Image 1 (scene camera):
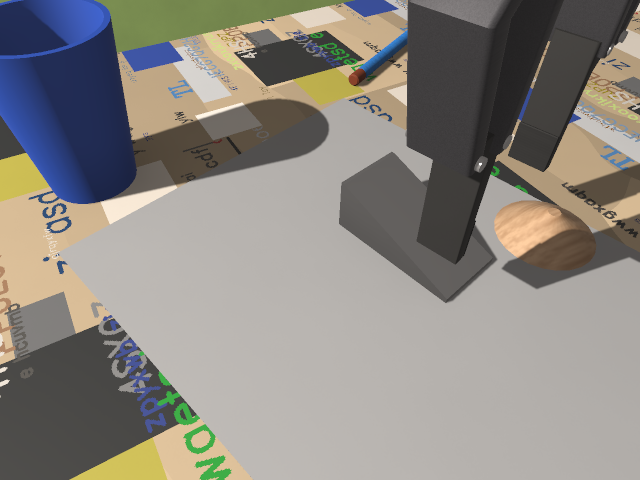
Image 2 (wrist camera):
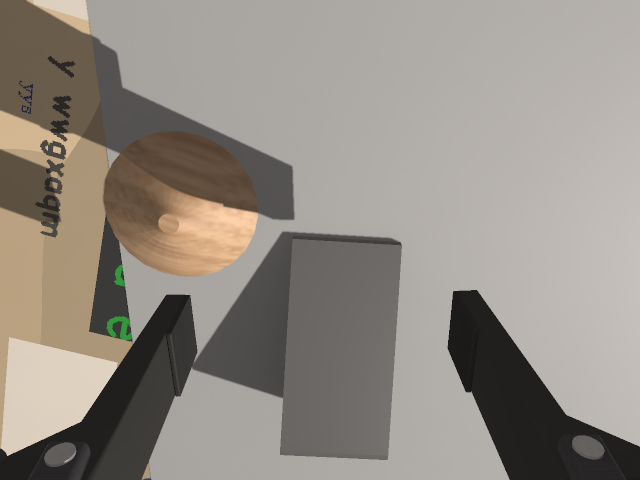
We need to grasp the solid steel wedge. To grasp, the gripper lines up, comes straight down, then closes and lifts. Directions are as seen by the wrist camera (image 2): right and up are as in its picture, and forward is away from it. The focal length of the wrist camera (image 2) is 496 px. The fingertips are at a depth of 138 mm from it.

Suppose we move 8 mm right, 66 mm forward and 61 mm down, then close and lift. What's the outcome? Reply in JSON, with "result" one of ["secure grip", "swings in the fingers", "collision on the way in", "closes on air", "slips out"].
{"result": "closes on air"}

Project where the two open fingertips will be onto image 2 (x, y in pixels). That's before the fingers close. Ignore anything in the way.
[255, 445] and [427, 442]

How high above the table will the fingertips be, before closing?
5 mm
